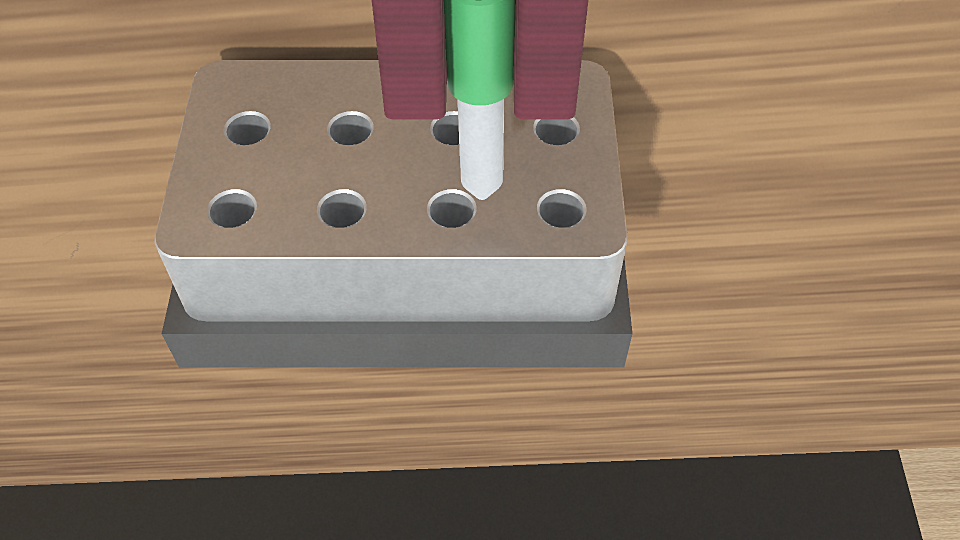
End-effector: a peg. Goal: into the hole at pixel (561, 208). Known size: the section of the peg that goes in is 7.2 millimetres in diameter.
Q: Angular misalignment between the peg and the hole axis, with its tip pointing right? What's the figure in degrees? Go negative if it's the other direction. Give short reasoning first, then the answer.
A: Tip at (482, 194)
30 mm back along its center line: (480, 63)
If it were straight, that would be at (482, 64)
The difference has a component of 2.2 px left
At about 6.78 px/mm, that's 2.2 / 6.78 = 0.3 mm
Its tail end leans asin(0.3 / 30) = 1° that way, so its tip points right
So: 1
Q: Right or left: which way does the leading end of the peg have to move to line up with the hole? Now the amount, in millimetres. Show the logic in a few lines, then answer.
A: Tip at (482, 194), hole at (561, 208)
Gap along the axis ≈ 11.1 mm
Pushed straight in, it lands at (482, 233)
Its miss has a component of 78.0 px left
Scale that way ≈ 5.44 px/mm
Offset = 78.0 / 5.44 = 14.3 mm
So: right, 14.3 mm
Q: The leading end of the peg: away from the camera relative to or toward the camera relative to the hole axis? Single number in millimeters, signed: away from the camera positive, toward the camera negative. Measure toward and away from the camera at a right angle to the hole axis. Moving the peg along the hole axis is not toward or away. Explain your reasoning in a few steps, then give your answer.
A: Tip at (482, 194), hole at (561, 208)
Gap along the axis ≈ 11.1 mm
Pushed straight in, it lands at (482, 233)
Its miss has a component of 29.8 px toward the camera
Scale that way ≈ 4.27 px/mm
Offset = 29.8 / 4.27 = 7.0 mm
So: -7.0
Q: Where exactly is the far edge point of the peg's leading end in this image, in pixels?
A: (482, 189)
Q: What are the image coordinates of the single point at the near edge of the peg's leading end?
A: (481, 199)
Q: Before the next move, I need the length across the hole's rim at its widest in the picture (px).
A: 44 px
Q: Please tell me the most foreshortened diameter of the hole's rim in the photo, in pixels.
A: 34 px
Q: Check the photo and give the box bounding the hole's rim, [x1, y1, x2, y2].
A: [539, 191, 583, 225]
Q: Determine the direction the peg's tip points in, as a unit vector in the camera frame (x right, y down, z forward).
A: [0.01, 0.58, 0.81]
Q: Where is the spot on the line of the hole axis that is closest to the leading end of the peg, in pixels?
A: (566, 168)
